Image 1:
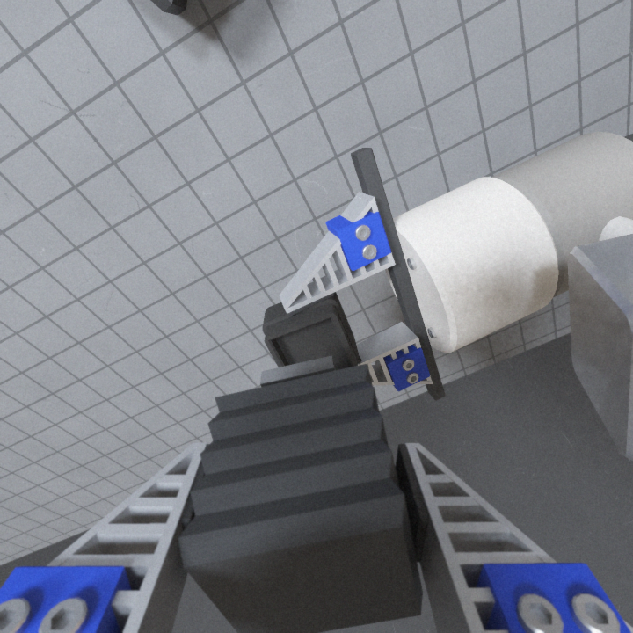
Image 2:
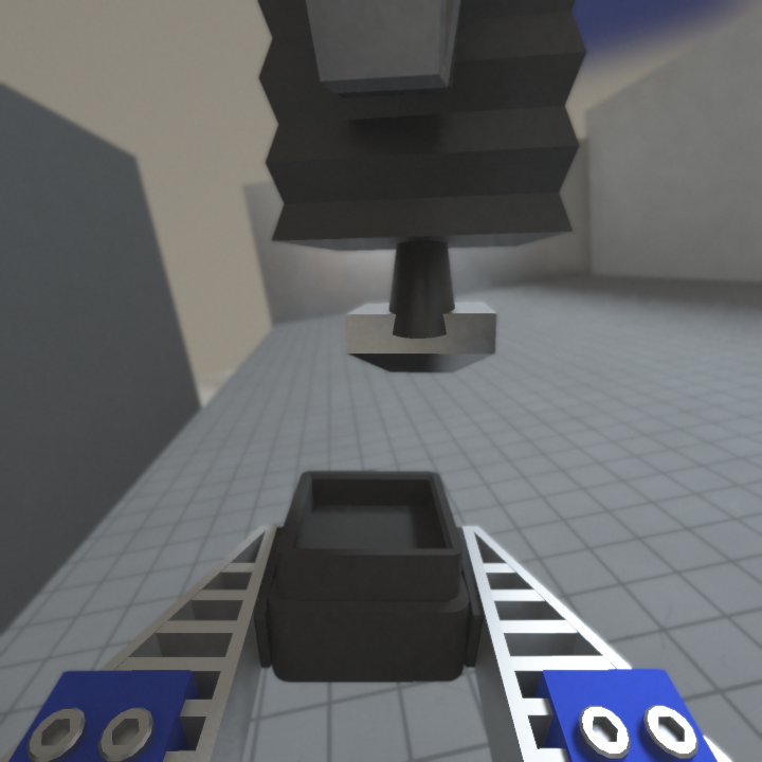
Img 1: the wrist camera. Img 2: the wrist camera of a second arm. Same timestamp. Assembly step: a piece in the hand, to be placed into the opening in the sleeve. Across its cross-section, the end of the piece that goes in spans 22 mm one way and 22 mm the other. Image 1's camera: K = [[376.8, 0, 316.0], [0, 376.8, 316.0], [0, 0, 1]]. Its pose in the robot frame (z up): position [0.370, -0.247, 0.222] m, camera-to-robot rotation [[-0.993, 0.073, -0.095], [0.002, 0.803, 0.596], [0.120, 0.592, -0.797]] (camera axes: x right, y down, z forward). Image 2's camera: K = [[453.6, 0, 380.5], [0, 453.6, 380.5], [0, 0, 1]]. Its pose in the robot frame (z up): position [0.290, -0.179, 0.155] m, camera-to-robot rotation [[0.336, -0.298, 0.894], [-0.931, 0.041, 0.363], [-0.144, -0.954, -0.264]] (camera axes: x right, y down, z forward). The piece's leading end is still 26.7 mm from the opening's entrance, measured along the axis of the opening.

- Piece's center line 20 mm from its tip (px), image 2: (422, 246)
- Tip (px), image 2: (422, 366)
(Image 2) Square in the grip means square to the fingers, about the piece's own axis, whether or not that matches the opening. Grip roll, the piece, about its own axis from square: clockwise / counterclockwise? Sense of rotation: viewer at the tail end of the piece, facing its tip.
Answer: Counterclockwise
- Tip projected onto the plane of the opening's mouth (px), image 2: (416, 505)
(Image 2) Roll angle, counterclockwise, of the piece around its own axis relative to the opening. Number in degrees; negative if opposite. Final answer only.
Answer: -8
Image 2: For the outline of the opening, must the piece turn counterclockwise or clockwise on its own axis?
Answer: Counterclockwise
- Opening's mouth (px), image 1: (312, 355)
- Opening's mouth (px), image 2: (370, 505)
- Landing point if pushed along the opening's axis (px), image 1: (303, 338)
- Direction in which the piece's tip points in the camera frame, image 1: [-0.05, -0.51, 0.86]
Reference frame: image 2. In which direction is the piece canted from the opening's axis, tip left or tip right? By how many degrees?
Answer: 2° right
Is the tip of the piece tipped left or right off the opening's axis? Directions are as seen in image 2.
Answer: Right
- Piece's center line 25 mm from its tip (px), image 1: (307, 442)
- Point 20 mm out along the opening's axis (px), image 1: (314, 387)
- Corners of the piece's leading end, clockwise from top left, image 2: (396, 360), (450, 360), (452, 373), (390, 372)
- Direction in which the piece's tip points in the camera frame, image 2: [0.02, 0.97, 0.24]
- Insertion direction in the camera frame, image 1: [-0.04, -0.47, 0.88]
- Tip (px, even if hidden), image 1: (305, 381)
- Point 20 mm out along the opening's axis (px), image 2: (371, 403)
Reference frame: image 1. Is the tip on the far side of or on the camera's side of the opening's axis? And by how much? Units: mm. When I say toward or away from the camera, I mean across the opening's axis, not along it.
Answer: 8.1 mm to the camera's side
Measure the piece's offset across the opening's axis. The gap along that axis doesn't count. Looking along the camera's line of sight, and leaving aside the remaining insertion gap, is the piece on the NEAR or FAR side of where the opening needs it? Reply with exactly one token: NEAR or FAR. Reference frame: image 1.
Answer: NEAR
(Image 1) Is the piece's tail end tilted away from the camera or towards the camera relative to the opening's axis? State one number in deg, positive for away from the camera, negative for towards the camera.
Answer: 2
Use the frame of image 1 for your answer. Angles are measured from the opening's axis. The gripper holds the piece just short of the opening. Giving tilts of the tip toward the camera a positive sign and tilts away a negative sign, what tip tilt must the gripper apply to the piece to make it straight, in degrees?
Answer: -2°
